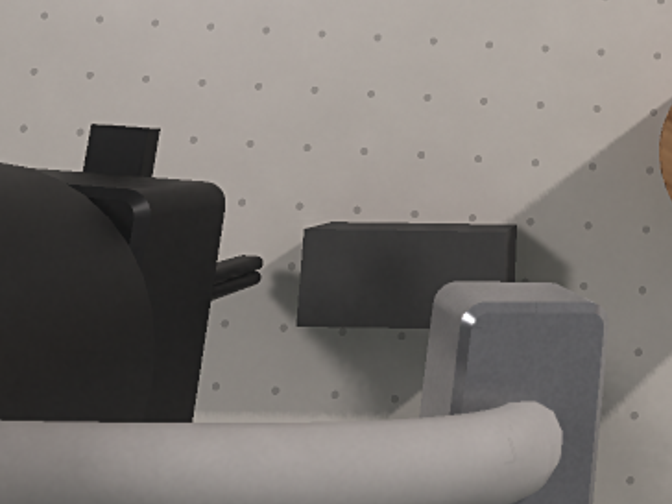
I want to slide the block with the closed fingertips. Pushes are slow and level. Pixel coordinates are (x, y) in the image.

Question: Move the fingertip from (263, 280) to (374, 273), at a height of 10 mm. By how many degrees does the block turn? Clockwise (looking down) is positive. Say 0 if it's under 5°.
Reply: 0

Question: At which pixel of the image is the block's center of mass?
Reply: (412, 273)

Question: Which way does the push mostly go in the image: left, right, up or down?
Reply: right
